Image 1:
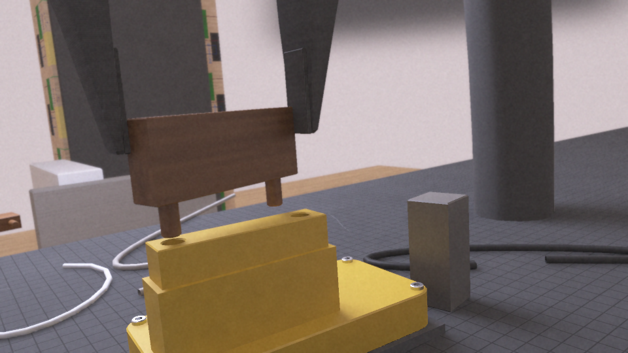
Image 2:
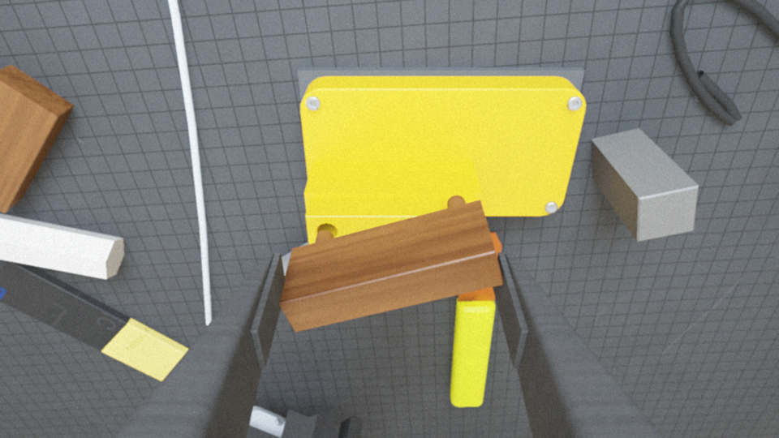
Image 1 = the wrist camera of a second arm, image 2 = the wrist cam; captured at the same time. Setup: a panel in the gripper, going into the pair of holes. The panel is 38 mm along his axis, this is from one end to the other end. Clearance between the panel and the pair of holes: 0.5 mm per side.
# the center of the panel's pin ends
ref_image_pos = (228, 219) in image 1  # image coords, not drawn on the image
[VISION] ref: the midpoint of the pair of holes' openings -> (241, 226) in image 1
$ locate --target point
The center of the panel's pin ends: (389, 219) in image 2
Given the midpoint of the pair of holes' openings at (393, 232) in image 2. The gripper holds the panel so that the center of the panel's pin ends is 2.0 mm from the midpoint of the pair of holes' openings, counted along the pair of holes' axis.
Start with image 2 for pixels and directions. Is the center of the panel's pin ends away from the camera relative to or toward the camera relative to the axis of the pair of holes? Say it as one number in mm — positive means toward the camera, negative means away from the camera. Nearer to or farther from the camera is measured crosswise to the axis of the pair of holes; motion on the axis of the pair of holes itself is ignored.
7.0
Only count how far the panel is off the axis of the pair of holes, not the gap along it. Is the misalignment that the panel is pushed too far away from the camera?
No
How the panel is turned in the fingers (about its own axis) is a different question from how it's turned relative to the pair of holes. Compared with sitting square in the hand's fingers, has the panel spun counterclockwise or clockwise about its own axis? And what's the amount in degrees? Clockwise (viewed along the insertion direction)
counterclockwise, 18 degrees
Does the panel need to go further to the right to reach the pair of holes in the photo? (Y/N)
Y
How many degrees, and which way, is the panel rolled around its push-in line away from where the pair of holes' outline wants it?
18° counterclockwise.
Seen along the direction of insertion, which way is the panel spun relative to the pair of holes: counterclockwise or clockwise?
It's spun counterclockwise.
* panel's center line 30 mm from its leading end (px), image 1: (220, 135)
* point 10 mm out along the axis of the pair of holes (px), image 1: (238, 198)
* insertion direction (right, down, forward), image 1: [0.07, 0.99, 0.16]
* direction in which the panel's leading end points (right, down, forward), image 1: [0.07, 0.99, 0.16]
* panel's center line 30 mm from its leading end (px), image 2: (389, 276)
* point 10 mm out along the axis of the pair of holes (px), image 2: (393, 249)
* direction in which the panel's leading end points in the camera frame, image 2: [0.00, -0.56, 0.83]
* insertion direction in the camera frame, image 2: [0.00, -0.56, 0.83]
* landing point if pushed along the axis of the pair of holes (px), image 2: (389, 216)
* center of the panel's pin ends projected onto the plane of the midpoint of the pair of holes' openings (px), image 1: (229, 224)
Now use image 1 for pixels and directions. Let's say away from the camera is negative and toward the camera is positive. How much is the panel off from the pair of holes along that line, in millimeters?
-5.8 mm
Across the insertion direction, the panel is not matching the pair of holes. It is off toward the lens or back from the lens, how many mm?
Back from the lens, 5.8 mm.
